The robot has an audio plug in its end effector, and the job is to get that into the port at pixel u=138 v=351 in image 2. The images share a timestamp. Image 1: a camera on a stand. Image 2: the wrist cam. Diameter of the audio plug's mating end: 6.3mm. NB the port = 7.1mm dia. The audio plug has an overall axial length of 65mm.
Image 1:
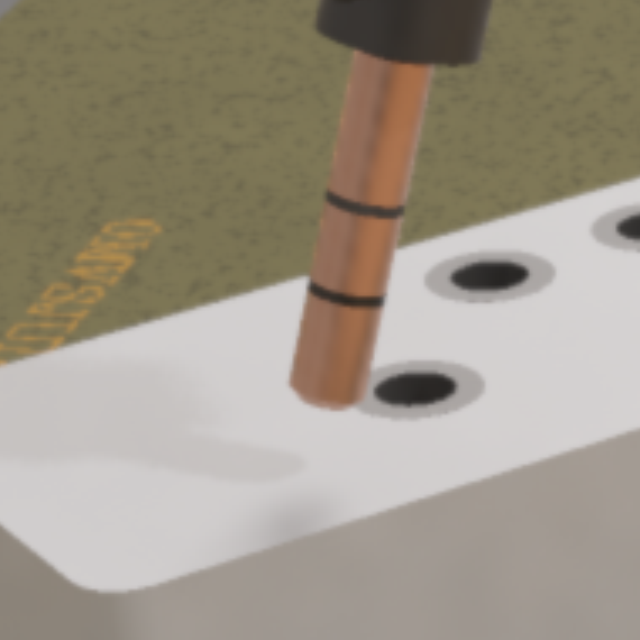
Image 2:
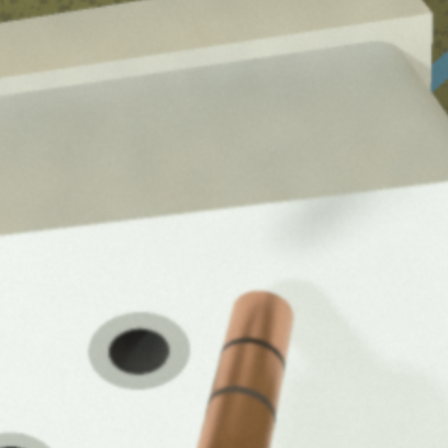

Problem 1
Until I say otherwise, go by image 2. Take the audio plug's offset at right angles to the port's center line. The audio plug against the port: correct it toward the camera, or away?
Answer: away
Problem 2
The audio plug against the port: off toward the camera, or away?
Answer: toward the camera
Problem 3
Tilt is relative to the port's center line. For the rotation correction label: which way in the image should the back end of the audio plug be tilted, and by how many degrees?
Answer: Right, 17°
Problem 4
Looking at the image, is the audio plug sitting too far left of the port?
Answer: No
